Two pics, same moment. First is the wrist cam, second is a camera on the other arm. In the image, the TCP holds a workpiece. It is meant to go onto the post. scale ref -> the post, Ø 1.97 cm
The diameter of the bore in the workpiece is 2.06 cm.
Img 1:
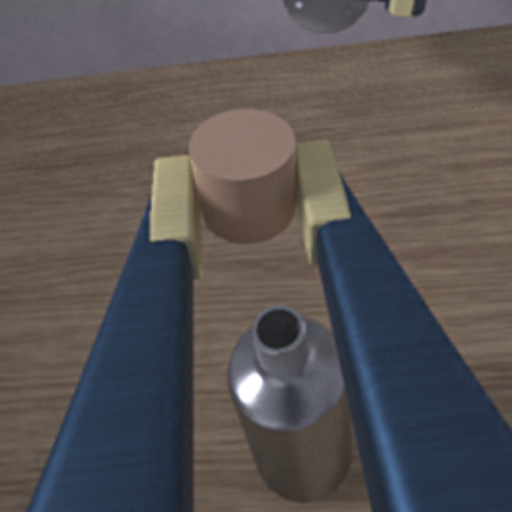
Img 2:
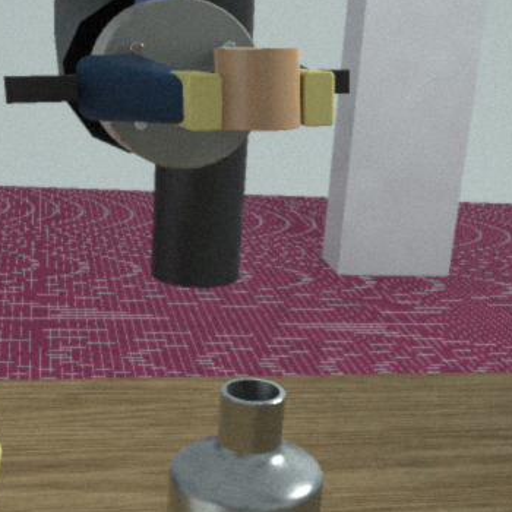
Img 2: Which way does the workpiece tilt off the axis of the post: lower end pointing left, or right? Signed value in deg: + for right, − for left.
5
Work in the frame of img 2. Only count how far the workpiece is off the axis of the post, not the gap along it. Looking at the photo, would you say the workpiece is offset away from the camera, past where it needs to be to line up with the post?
Yes
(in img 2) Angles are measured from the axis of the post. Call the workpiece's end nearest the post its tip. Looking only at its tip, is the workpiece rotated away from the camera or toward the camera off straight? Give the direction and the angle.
Toward the camera, 3°
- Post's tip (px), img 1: (278,328)
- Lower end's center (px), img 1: (248,206)
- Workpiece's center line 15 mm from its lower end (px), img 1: (244,163)
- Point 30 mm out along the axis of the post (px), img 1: (267,276)
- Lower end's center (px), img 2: (258,127)
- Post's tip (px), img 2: (253,390)
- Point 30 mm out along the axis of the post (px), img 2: (260,295)
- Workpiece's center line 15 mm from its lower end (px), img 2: (257,73)
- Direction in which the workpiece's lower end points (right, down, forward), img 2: [0.01, 0.96, 0.27]
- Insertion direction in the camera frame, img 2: [-0.09, 0.94, 0.31]
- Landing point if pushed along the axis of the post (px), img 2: (240,372)
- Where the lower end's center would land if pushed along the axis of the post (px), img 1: (282,364)
